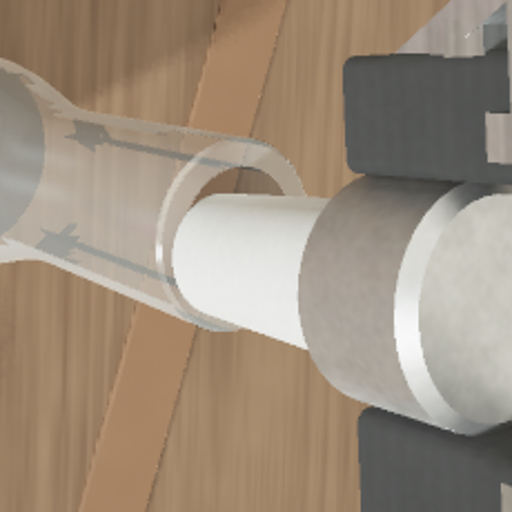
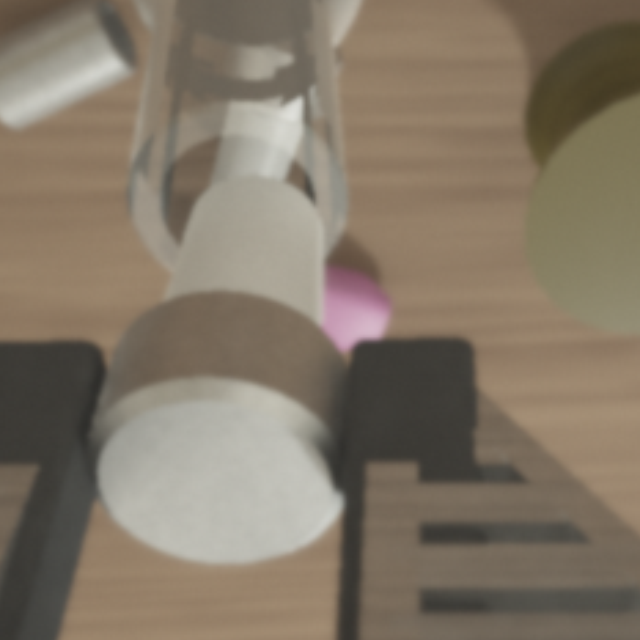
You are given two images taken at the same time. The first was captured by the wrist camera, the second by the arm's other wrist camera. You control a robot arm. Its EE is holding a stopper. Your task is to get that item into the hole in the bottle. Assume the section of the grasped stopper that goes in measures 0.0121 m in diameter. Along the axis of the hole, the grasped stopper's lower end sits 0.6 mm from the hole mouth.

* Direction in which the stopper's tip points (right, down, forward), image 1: [-0.47, 0.02, 0.88]
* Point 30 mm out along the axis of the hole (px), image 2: [229, 459]
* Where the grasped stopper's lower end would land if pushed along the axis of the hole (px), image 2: [256, 228]
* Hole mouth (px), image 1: [238, 235]
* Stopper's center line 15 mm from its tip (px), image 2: [238, 348]
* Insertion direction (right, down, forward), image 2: [-0.09, -0.65, 0.75]
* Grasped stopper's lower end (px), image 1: [222, 254]
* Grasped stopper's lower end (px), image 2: [256, 232]
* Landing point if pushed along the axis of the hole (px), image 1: [218, 252]
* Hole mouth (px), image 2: [238, 204]
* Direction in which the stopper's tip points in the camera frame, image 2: [0.00, -0.67, 0.74]
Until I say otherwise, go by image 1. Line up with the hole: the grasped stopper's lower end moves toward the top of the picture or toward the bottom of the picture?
Up
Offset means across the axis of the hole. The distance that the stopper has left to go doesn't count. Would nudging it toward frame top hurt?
No
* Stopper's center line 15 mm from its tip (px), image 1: [344, 277]
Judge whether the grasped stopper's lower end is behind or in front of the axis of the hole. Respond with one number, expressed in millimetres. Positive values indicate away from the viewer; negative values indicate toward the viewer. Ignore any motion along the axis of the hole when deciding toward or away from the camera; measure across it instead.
-1.7
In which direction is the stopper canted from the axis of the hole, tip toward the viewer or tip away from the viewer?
Away
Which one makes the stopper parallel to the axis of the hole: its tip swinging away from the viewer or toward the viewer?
Toward
